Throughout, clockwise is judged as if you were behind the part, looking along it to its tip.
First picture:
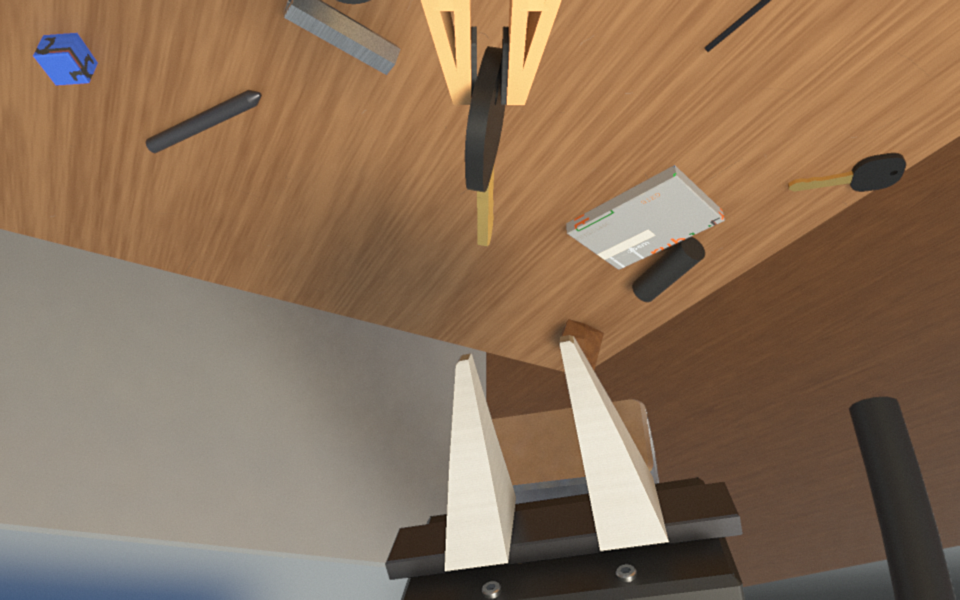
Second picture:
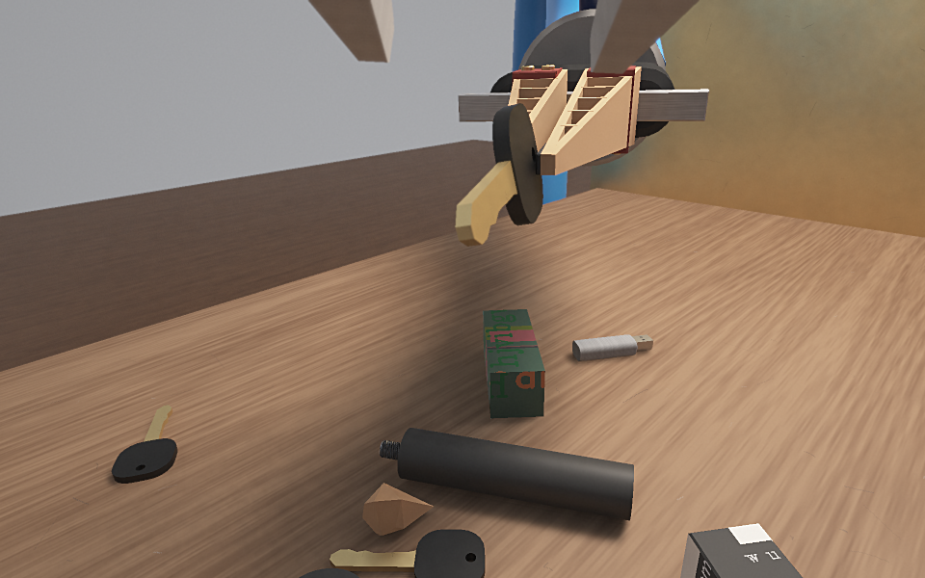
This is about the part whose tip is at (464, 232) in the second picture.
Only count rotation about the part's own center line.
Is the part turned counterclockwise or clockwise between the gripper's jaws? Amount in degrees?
12 deg clockwise
